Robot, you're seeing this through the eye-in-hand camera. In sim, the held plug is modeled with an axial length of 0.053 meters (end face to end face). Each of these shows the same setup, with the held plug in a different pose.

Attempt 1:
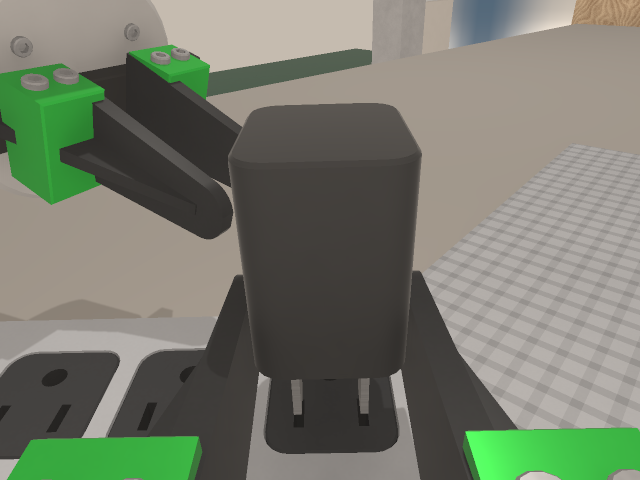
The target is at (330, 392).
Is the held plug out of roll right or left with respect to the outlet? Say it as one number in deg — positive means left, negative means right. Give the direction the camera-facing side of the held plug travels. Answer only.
0.0

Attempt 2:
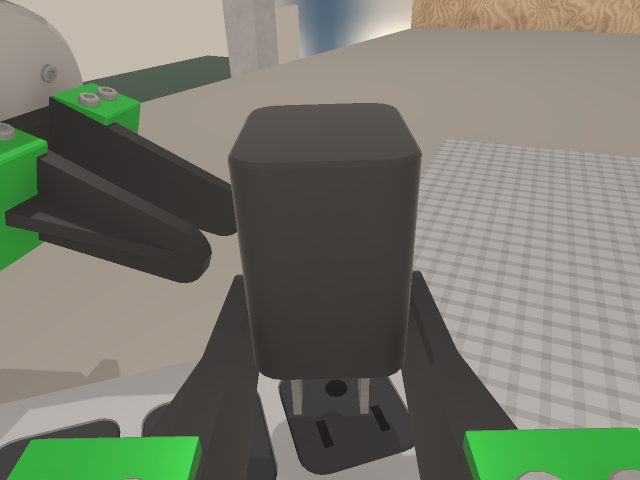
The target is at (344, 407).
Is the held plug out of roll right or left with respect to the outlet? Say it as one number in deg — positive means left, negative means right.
17.0

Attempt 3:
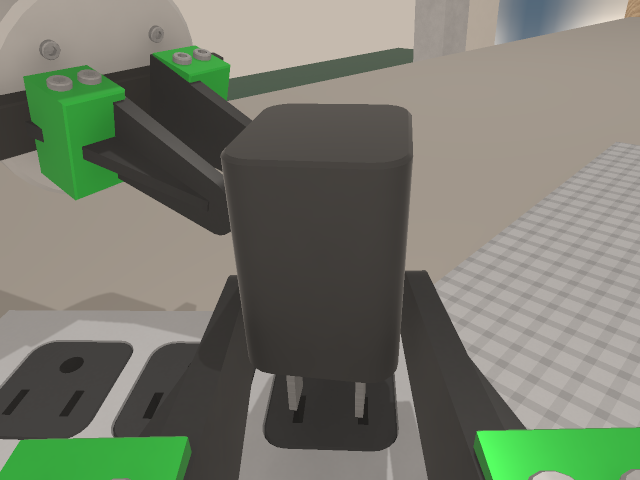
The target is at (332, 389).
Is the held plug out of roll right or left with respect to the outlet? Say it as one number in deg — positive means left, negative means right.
4.5

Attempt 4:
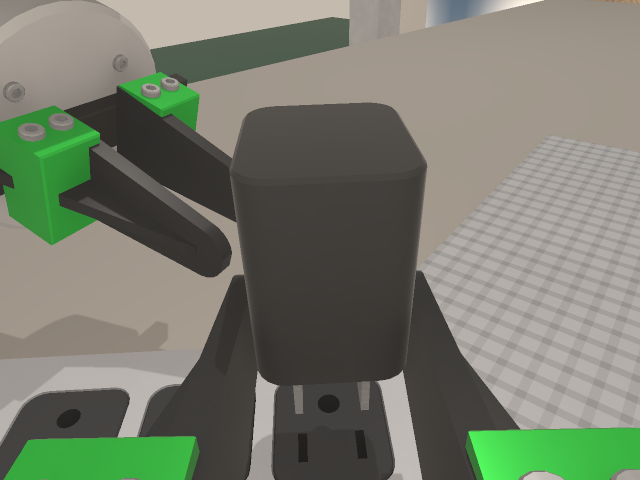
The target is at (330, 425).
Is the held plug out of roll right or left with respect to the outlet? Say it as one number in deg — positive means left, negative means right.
0.0

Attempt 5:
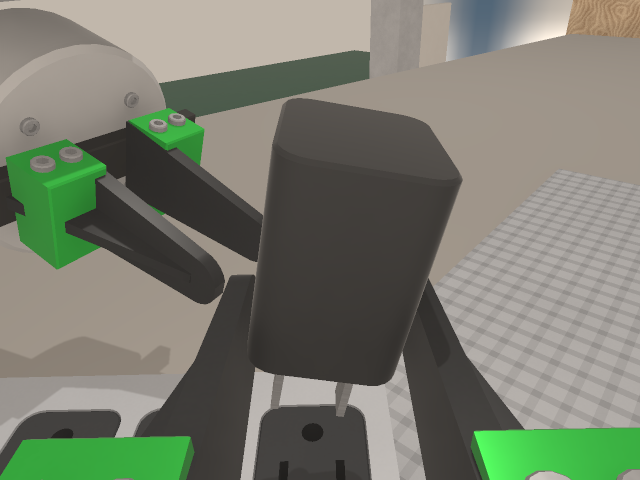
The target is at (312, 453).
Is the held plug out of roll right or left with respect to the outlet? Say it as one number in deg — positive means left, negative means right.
0.1

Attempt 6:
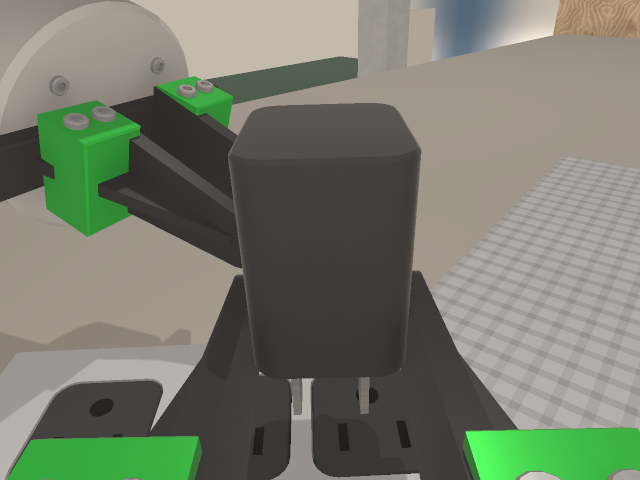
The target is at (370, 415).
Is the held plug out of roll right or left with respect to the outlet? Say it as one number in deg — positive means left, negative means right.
1.9

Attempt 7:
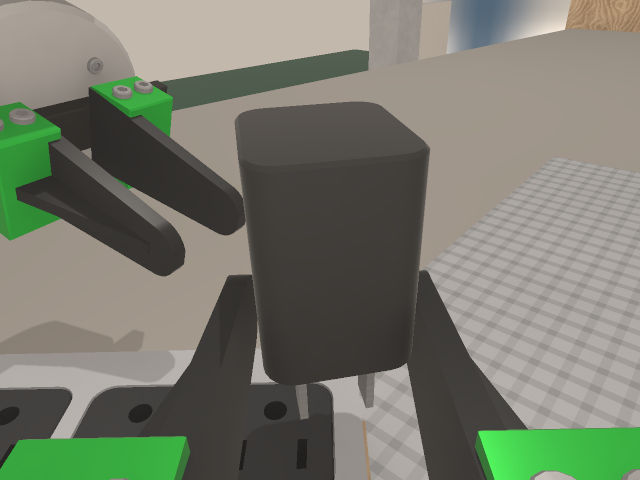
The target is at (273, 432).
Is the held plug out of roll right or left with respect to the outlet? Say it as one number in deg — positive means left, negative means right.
-10.5

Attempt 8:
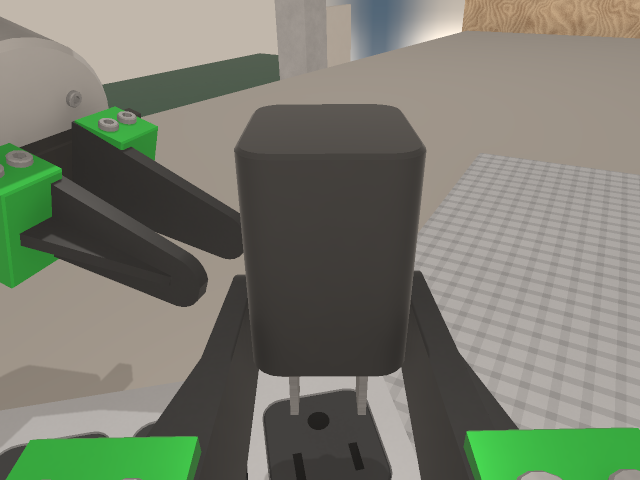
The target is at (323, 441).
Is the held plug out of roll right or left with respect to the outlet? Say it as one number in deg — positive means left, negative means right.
11.0
